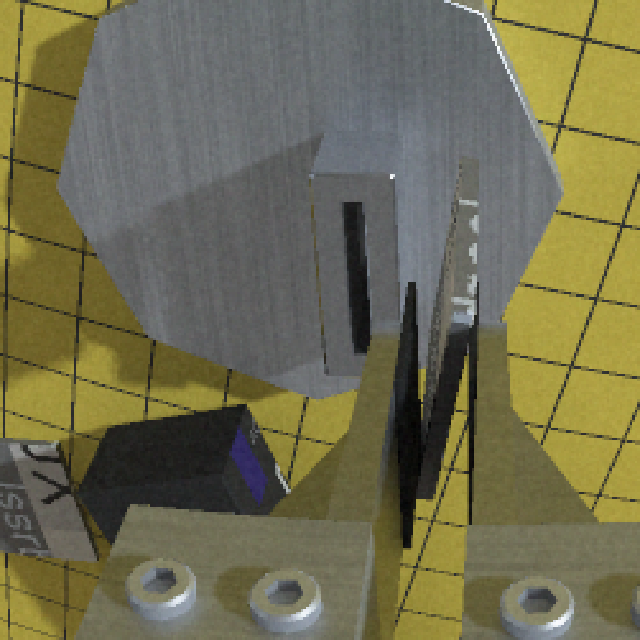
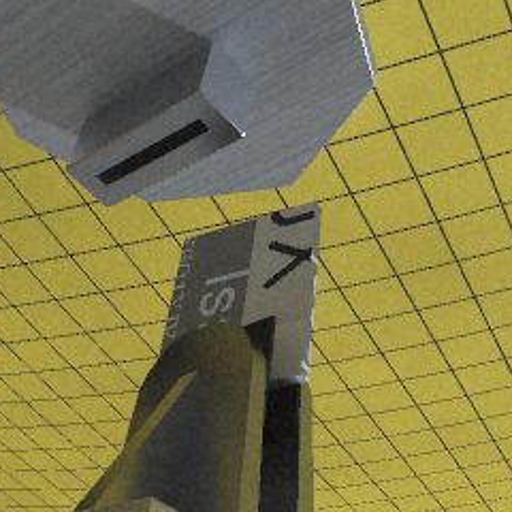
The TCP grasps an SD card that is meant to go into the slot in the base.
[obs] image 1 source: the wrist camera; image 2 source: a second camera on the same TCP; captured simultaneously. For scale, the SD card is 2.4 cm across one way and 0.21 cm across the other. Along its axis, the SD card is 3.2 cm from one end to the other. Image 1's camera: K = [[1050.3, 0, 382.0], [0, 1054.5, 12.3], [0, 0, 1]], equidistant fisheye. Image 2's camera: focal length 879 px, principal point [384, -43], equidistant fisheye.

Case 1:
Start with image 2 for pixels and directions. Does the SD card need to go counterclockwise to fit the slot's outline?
Yes
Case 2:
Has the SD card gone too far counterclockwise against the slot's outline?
No
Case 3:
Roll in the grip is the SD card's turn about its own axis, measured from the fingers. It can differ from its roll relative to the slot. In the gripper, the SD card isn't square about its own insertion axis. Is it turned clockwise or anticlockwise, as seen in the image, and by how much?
clockwise, 10°
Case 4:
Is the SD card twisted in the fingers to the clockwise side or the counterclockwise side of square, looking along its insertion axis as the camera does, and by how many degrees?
the clockwise side, 10 degrees
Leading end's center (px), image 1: [454, 244]
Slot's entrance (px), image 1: [357, 283]
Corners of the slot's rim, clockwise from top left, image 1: [342, 203], [363, 204], [372, 355], [353, 355]
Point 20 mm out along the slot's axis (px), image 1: [338, 371]
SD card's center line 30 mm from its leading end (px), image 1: [443, 400]
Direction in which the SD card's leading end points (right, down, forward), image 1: [0.09, -0.31, 0.95]
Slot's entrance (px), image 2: [150, 155]
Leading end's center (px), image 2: [251, 223]
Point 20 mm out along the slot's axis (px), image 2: [123, 243]
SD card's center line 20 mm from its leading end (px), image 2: [236, 324]
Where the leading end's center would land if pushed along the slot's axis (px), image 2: [258, 177]
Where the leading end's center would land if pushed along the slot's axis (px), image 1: [457, 202]
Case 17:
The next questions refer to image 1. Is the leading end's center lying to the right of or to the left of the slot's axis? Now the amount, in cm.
Right, 1.15 cm
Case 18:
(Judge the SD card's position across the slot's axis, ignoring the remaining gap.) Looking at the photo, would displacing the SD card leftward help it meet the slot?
Yes
